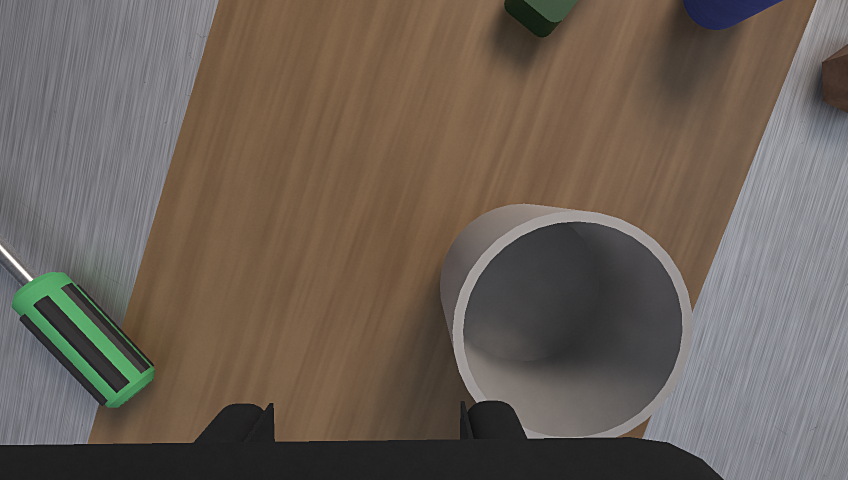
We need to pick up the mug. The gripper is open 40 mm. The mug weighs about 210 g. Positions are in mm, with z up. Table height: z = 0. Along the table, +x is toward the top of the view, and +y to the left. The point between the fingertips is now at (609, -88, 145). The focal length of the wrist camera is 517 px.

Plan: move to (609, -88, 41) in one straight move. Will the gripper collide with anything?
Yes

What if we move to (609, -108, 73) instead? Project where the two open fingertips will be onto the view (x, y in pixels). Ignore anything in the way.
(383, 331) and (496, 330)

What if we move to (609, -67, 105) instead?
(235, 362) and (373, 361)

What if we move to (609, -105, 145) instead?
(350, 423) and (534, 421)

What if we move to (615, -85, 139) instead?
(266, 388) and (444, 386)

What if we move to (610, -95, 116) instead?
(325, 373) and (473, 371)

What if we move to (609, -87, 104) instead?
(305, 361) and (441, 360)
